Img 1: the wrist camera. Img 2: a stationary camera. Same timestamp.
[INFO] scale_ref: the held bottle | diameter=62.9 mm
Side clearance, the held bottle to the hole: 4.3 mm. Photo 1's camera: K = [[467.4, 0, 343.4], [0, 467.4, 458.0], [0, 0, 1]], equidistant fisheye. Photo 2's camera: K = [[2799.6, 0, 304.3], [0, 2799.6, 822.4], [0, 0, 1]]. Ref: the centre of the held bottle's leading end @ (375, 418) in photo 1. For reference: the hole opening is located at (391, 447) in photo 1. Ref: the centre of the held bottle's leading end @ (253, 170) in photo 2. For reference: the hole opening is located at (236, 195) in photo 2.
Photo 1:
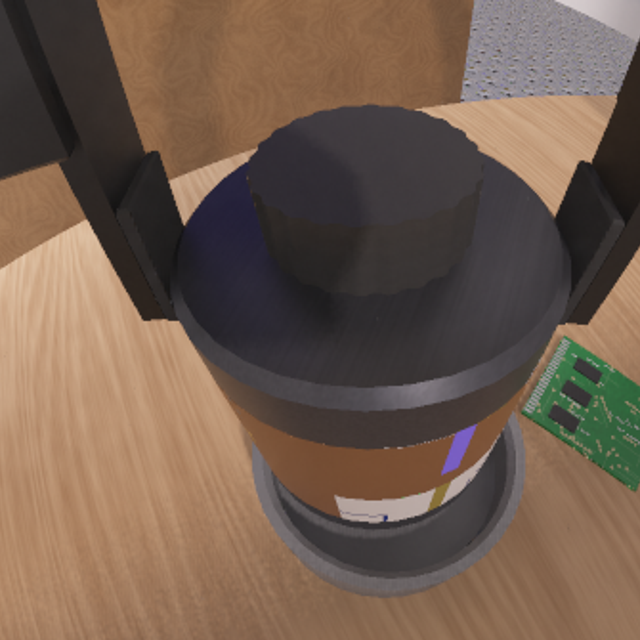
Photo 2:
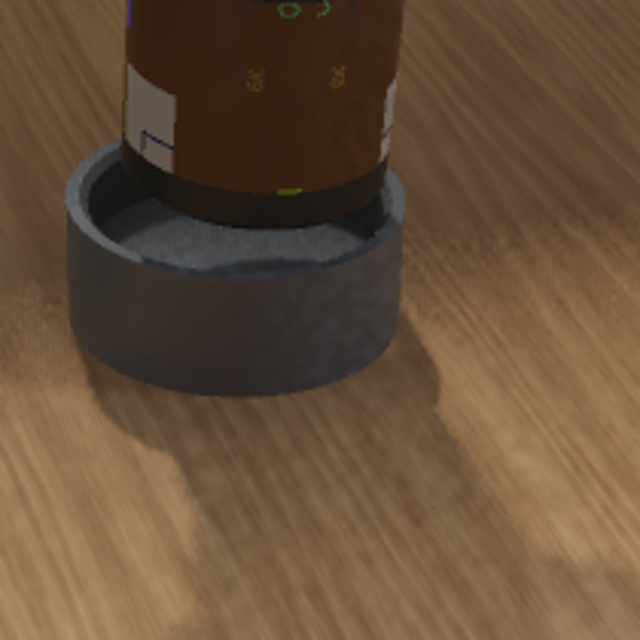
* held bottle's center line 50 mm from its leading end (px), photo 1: (371, 300)
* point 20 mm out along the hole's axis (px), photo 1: (396, 417)
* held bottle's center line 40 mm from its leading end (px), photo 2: (265, 9)
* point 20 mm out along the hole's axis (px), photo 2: (237, 118)
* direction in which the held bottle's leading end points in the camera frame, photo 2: [-0.08, 0.76, 0.64]
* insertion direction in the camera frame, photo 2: [-0.03, 0.77, 0.64]
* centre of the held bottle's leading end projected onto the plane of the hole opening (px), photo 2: (252, 206)
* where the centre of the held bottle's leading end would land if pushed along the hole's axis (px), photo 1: (374, 432)
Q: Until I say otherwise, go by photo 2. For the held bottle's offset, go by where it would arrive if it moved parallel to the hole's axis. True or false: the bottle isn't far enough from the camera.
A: True
